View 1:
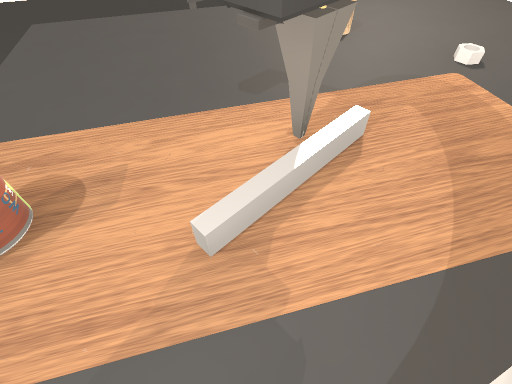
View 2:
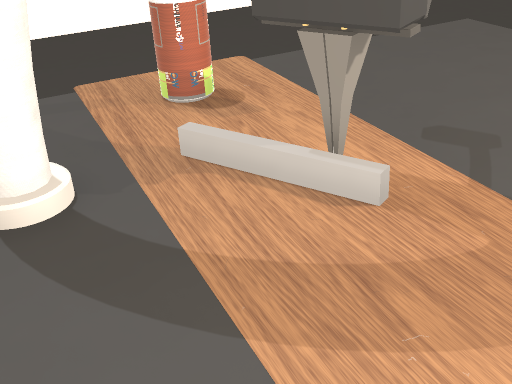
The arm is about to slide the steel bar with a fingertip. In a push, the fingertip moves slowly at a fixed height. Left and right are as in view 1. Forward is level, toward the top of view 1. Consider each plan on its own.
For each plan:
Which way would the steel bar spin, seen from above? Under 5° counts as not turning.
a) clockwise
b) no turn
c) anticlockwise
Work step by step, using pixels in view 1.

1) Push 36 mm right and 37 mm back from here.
Center of mass: (295, 168)
Path: (298, 135) to (340, 159)
Looking along the push, its line passes 44 mm left of the center of mass.
Pushing on the left turns it clockwise.
Answer: a

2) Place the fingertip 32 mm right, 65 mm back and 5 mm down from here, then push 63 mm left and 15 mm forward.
Center of mass: (295, 168)
Path: (340, 184) to (270, 173)
Looking along the push, its line passes 1 mm left of the center of mass.
That leaves almost no lever to turn it.
Answer: b

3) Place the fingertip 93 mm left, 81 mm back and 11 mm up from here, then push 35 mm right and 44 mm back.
Center of mass: (295, 168)
Path: (196, 188) to (236, 233)
Looking along the push, its line passes 83 mm right of the center of mass.
Pushing on the right turns it counterclockwise.
Answer: c

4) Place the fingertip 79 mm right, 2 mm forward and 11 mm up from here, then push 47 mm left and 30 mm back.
Center of mass: (295, 168)
Path: (378, 124) to (337, 144)
The line of the push goes through the center of mass.
That leaves almost no lever to turn it.
Answer: b

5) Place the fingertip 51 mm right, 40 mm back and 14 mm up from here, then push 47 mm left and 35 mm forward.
Center of mass: (295, 168)
Path: (360, 150) to (304, 127)
Looking along the push, its line passes 47 mm right of the center of mass.
Pushing on the right turns it counterclockwise.
Answer: c

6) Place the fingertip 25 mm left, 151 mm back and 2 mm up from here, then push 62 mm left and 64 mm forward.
Center of mass: (295, 168)
Path: (284, 271) to (203, 200)
Looking along the push, its line passes 79 mm left of the center of mass.
Pushing on the left turns it clockwise.
Answer: a

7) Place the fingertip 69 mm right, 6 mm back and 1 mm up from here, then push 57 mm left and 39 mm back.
Center of mass: (295, 168)
Path: (367, 138) to (316, 165)
Looking along the push, its line passes 5 mm left of the center of mass.
The fingertip meets that side 80° from head-on, so it slides along it, and the force ends up near the center of mass.
Answer: b

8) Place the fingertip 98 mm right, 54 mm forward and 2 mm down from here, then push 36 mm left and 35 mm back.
Center of mass: (295, 168)
Path: (377, 107) to (353, 126)
Looking along the push, its line passes 3 mm right of the center of mass.
That leaves almost no lever to turn it.
Answer: b
